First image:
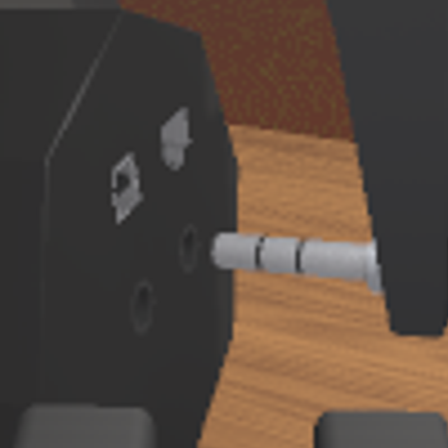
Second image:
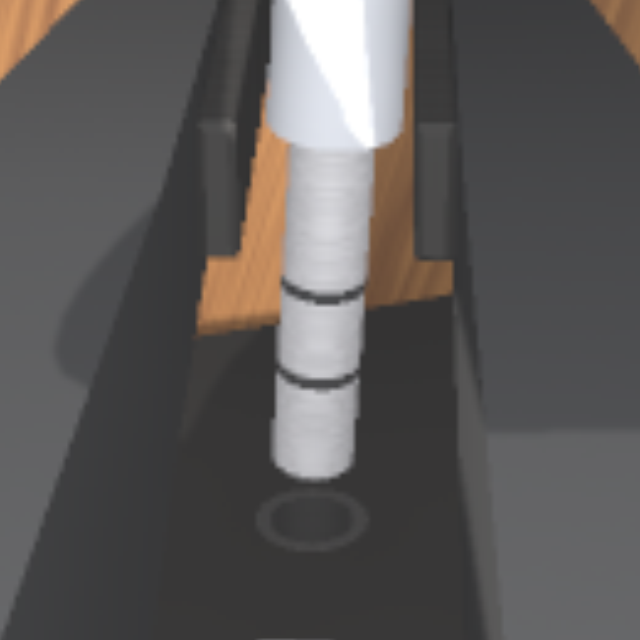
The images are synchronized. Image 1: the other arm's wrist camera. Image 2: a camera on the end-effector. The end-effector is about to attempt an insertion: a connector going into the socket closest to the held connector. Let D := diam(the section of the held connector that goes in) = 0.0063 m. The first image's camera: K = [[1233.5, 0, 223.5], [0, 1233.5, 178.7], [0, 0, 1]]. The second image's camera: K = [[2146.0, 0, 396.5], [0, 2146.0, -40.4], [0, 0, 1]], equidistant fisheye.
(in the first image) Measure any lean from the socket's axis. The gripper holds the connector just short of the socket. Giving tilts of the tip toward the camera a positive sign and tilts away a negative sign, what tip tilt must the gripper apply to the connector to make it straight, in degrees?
+4°
